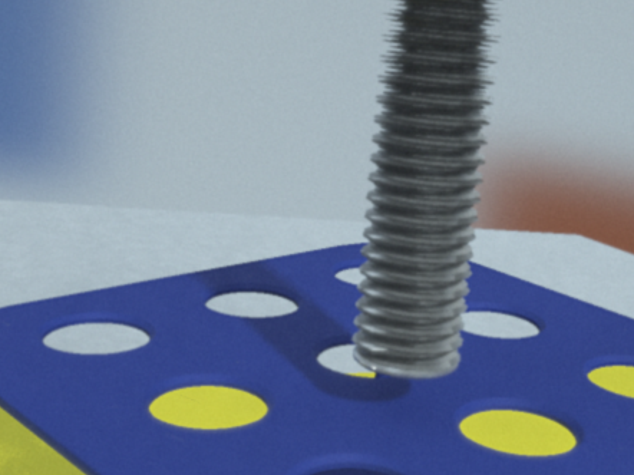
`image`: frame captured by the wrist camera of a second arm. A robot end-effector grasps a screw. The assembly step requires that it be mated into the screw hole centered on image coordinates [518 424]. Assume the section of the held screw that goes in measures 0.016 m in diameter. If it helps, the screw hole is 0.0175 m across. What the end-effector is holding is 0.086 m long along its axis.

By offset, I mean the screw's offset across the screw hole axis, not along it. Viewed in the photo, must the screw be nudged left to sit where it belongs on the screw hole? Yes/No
No
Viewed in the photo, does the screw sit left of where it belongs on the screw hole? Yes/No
Yes
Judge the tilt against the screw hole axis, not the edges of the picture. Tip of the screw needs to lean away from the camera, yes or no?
Yes
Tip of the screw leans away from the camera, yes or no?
No
